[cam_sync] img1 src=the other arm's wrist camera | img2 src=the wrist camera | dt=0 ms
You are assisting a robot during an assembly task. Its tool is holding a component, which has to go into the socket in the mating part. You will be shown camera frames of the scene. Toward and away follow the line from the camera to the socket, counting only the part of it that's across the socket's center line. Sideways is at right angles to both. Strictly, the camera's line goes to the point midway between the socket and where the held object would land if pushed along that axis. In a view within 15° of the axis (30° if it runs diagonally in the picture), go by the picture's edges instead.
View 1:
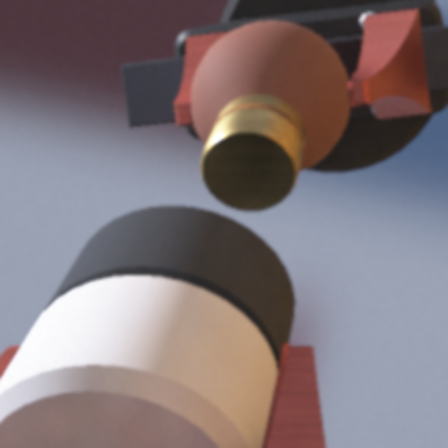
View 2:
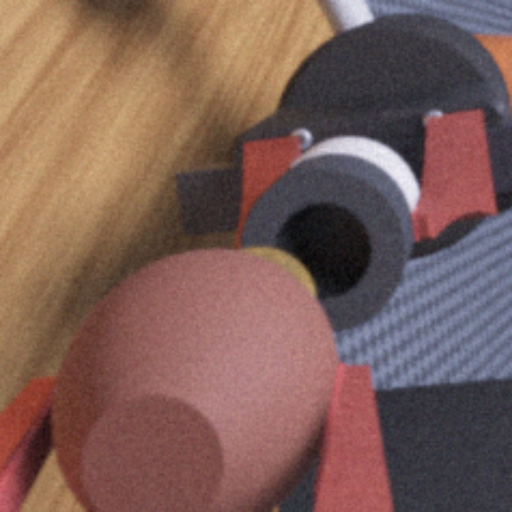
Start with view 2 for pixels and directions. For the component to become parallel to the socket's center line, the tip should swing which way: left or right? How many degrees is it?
Right, 1.4 degrees
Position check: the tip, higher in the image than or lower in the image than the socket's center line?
Higher
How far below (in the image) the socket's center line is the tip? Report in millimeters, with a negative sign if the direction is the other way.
-1.7
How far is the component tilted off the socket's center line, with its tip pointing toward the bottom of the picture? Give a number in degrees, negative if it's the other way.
0.4
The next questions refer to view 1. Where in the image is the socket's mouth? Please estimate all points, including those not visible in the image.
(184, 297)
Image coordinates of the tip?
(248, 172)
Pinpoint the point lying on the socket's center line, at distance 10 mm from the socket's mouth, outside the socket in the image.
(203, 251)
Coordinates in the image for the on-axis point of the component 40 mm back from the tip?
(280, 70)
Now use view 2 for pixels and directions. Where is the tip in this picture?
(260, 300)
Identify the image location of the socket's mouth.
(323, 250)
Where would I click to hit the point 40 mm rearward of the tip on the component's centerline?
(161, 450)
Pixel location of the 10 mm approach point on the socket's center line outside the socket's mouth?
(311, 270)
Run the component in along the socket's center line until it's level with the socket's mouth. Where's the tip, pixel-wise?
(303, 241)
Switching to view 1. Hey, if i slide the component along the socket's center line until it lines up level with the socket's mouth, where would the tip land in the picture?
(207, 284)
